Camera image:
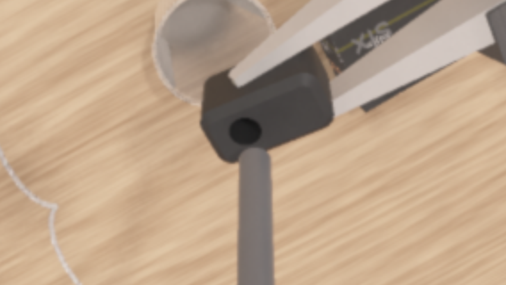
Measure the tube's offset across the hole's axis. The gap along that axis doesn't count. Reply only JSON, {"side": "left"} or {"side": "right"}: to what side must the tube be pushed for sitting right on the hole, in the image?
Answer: {"side": "left"}
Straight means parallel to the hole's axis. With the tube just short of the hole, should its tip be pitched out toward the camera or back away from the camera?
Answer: Back away from the camera
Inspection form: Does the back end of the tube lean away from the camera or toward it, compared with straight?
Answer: The back end leans 4.0° away from the camera.
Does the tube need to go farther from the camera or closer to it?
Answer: Closer to the camera, by 1.7 mm.
